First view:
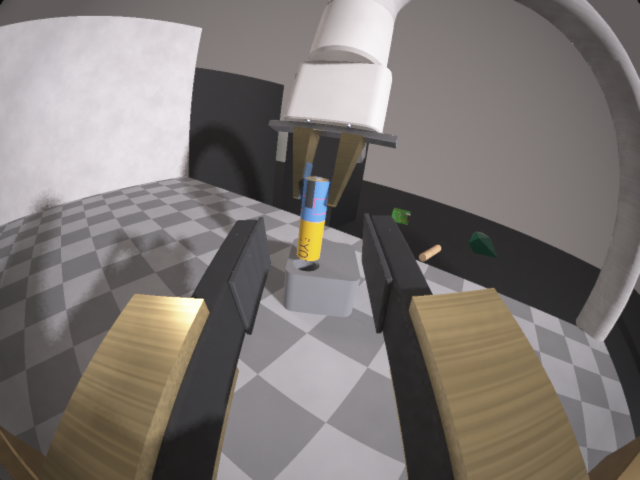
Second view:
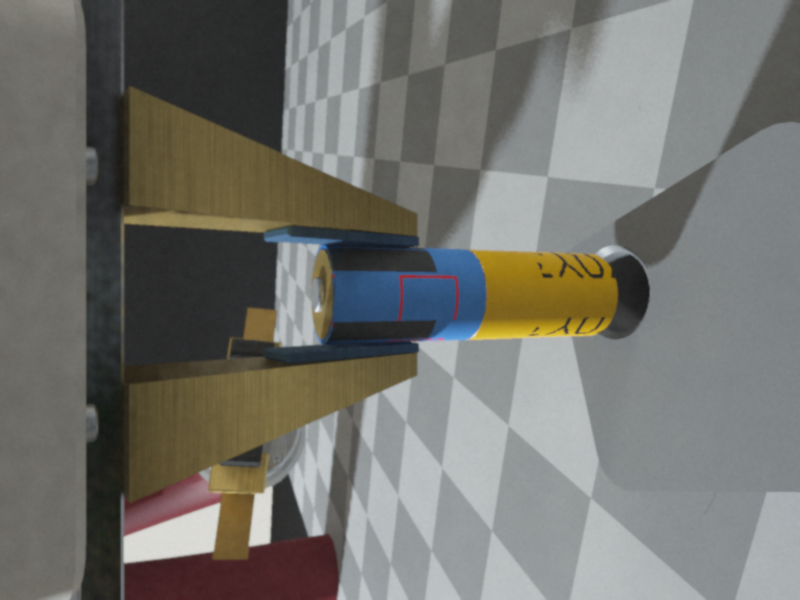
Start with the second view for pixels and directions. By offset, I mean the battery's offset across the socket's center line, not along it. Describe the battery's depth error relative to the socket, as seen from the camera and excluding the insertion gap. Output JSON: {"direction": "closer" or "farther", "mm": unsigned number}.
{"direction": "closer", "mm": 0.9}
